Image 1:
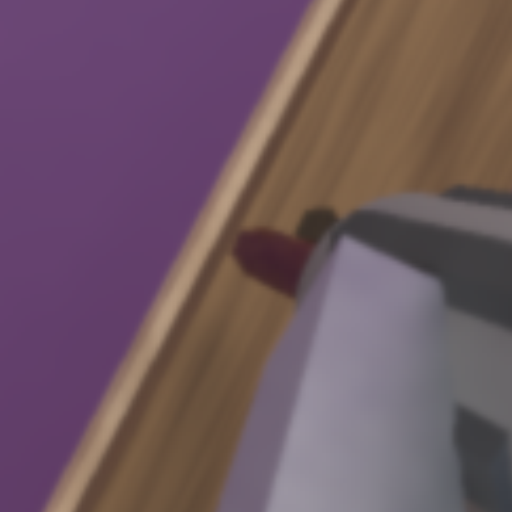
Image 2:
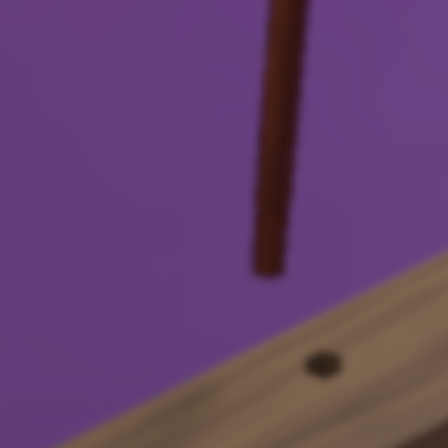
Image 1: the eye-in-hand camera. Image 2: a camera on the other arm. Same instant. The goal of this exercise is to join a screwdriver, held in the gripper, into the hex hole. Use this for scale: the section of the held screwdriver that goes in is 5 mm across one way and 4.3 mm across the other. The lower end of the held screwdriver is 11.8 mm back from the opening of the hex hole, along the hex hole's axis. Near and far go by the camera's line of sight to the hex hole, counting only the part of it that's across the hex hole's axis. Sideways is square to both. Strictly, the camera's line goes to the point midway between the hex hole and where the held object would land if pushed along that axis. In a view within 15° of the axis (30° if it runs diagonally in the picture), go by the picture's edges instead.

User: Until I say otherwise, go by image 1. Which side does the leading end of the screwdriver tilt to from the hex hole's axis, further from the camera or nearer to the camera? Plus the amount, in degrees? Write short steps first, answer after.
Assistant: Leading end at [254, 250]
50 mm back along its center line: [340, 287]
If it were straight, that would be at [330, 427]
The difference has a component of 112.3 px nearer to the camera
At about 12.49 px/mm, that's 112.3 / 12.49 = 9.0 mm
Its back end leans asin(9.0 / 50) = 10° that way, so its leading end points further from the camera
Answer: further, 10 degrees
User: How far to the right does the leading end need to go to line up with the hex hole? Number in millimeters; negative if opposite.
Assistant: 6.9
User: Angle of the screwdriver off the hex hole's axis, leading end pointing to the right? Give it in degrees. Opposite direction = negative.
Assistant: -6
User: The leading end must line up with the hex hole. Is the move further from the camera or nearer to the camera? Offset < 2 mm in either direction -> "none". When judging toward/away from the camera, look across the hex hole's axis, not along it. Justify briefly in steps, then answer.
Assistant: Image 1: leading end at [254, 250], hex hole at [320, 231]
Image 2: leading end at [267, 271], hex hole at [323, 364]
Let g be the gap along the axis, d the offset away from image 1's camera, and s the offset to the right in image 1
s ≈ -6.9 mm
In image 1 it looks -1.7 mm out along the axis: 0.3 g + 0.95 d + 0.04 s = -1.7
In image 2 it looks 12.3 mm out along the axis: 0.68 g - 0.73 d - 0.07 s = 12.3
Solving: g = 11.8 mm, d = -5.2 mm
Answer: further
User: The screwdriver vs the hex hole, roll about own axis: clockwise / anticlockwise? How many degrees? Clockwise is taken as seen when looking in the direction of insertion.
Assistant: anticlockwise, 2 degrees
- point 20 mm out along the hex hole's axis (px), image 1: [350, 286]
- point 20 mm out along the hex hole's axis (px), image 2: [316, 253]
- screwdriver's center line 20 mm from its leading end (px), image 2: [278, 135]
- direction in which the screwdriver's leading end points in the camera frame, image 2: [-0.15, 0.82, 0.56]
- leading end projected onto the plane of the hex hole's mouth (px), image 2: [273, 335]
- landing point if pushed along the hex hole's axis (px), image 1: [240, 219]
